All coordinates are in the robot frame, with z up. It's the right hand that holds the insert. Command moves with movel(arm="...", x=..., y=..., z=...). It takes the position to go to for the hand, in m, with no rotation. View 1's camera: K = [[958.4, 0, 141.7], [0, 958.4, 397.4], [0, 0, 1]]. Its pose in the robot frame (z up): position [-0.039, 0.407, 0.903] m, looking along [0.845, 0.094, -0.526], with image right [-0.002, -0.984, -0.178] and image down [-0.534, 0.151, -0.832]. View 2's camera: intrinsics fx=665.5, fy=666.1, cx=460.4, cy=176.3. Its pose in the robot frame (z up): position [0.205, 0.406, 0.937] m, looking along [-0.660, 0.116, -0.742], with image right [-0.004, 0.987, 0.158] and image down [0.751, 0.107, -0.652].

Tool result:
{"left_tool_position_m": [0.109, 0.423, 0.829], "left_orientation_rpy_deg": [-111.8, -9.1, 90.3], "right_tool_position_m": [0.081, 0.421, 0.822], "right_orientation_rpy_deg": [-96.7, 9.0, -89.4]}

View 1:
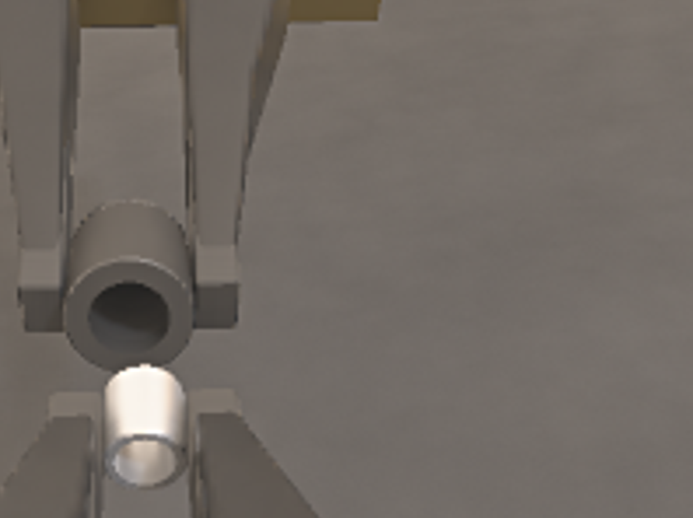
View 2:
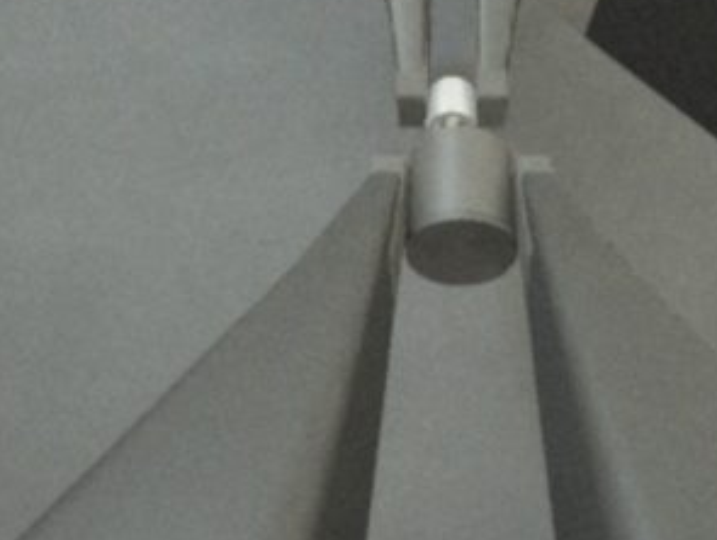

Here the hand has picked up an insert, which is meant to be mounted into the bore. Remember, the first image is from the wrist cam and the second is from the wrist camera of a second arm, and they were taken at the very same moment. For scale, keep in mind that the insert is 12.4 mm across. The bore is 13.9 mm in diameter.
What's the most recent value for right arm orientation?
[-96.7, 9.0, -89.4]
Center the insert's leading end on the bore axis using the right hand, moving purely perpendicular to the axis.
movel(arm="right", x=0.081, y=0.422, z=0.828)
